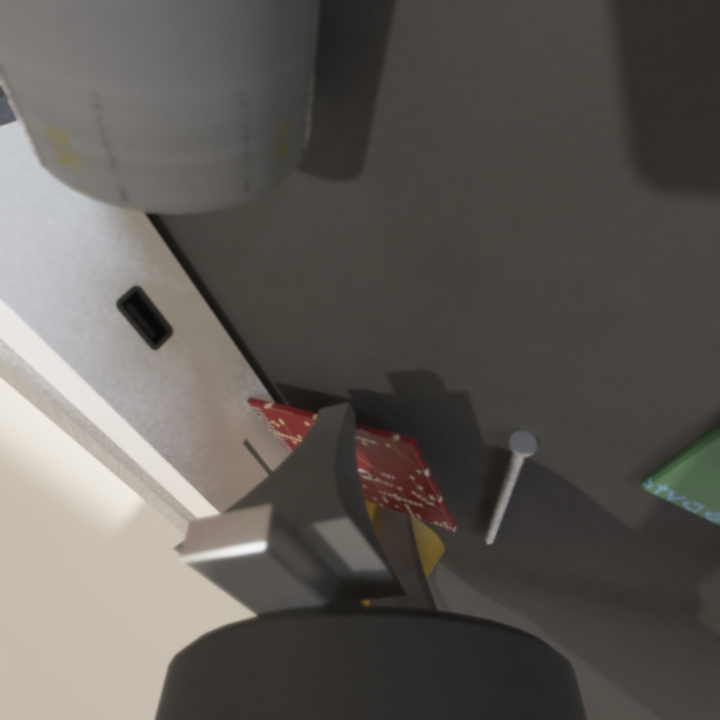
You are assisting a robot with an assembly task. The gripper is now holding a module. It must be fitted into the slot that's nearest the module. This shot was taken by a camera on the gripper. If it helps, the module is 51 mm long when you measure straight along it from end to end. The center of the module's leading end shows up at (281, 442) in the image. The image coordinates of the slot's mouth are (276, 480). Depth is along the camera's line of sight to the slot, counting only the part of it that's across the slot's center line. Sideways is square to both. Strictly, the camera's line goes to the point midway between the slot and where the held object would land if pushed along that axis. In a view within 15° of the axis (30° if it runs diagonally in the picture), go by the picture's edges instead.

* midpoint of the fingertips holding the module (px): (369, 460)
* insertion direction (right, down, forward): [-0.81, -0.13, 0.57]
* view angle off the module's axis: 49 degrees
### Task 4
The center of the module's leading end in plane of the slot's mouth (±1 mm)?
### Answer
no
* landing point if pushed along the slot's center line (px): (274, 439)
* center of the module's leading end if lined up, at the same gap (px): (283, 482)
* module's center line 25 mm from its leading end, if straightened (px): (349, 463)
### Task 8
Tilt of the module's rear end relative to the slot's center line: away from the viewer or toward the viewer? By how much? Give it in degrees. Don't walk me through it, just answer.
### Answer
0 degrees
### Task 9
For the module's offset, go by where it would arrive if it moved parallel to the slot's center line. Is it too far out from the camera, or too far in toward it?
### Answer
Too far in toward the camera, 7.2 mm.
